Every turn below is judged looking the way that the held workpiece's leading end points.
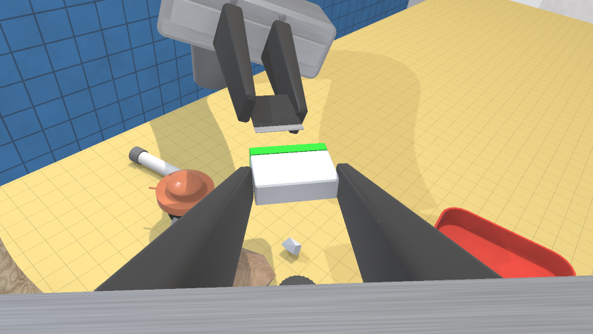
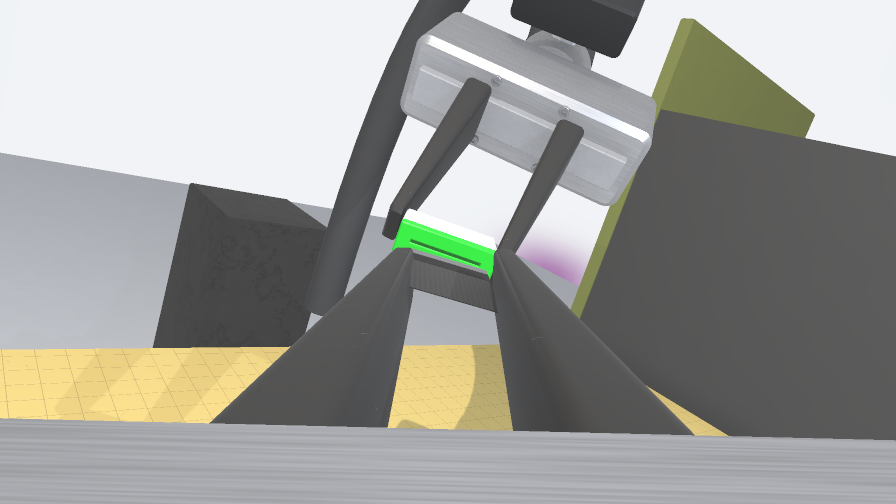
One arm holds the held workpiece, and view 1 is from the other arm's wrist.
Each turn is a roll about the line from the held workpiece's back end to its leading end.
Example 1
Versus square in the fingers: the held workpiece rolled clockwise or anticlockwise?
clockwise
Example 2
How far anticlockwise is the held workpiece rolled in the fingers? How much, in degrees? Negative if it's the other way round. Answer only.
-17.0
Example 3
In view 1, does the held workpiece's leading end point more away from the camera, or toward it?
toward
